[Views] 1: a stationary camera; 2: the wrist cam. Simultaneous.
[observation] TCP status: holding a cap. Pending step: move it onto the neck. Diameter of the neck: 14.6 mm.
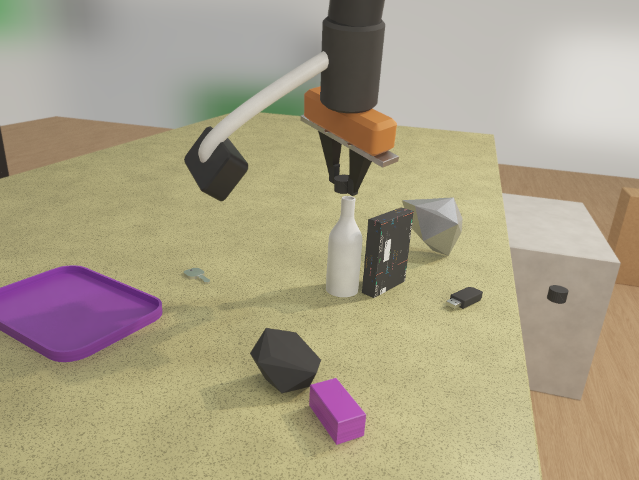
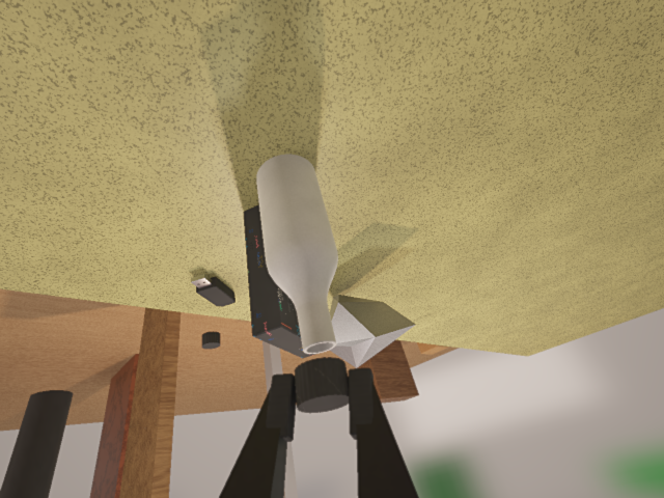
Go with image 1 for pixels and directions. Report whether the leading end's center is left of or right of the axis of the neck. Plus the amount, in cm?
left, 0.5 cm
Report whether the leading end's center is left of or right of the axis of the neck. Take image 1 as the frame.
left
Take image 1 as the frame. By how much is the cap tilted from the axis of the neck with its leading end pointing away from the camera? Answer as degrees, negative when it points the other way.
7
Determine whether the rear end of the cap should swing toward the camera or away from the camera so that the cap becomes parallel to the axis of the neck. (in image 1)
away
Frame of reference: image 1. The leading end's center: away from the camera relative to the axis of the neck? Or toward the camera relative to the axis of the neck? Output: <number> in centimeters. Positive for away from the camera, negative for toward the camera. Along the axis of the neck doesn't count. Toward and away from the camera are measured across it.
-0.5
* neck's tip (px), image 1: (348, 198)
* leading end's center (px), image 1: (343, 190)
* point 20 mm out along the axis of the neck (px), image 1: (349, 179)
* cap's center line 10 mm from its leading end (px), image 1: (343, 181)
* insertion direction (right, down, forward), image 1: [-0.05, 0.93, 0.37]
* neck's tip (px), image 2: (320, 347)
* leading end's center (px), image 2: (320, 367)
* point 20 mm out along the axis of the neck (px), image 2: (330, 397)
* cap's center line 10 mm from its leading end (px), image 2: (323, 394)
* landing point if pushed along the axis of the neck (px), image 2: (315, 343)
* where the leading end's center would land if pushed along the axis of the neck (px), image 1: (343, 199)
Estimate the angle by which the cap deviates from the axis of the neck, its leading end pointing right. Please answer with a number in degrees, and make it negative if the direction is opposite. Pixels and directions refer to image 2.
3
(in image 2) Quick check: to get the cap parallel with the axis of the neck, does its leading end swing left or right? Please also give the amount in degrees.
left, 3°
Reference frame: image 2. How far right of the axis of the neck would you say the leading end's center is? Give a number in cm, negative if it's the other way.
-0.2
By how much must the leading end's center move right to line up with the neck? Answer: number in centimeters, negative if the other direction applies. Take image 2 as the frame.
0.2
